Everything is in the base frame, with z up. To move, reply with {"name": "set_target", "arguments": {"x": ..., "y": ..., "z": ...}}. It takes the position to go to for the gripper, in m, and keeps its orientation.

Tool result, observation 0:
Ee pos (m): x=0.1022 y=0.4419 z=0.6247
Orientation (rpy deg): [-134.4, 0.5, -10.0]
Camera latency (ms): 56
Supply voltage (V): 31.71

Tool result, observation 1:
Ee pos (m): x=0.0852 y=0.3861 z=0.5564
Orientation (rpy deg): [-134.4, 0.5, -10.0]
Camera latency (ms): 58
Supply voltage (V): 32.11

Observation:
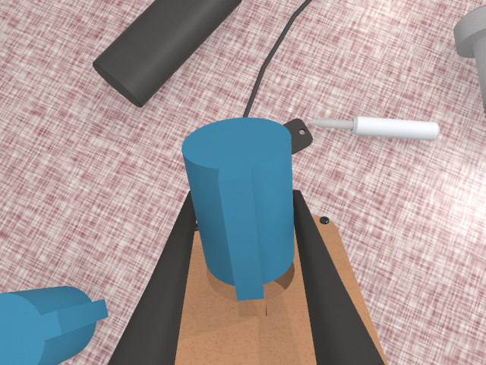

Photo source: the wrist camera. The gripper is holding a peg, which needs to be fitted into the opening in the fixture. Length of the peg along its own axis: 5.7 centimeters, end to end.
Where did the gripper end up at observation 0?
x=0.1022 y=0.4419 z=0.6247
